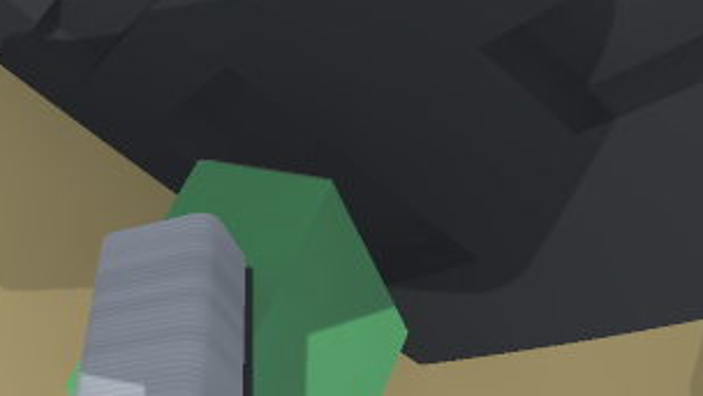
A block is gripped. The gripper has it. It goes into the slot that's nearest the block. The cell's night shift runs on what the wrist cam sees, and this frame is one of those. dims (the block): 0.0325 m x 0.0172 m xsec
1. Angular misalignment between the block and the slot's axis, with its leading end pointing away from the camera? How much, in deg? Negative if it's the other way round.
0
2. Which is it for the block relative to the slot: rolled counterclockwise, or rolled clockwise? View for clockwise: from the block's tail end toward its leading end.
clockwise
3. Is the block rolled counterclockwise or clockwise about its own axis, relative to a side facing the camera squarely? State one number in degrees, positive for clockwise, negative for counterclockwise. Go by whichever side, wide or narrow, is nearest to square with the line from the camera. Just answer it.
-32
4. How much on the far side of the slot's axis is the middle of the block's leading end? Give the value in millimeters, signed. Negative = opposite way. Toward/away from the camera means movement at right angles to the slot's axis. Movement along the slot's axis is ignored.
-3
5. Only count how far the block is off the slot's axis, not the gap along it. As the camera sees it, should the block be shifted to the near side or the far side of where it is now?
the far side
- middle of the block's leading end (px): [313, 247]
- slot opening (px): [308, 193]
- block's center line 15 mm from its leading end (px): [260, 354]
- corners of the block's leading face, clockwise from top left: [211, 159], [330, 178], [402, 322], [300, 299]
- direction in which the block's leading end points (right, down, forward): [0.43, -0.74, 0.51]
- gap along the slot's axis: 8 mm
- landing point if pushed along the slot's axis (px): [339, 194]
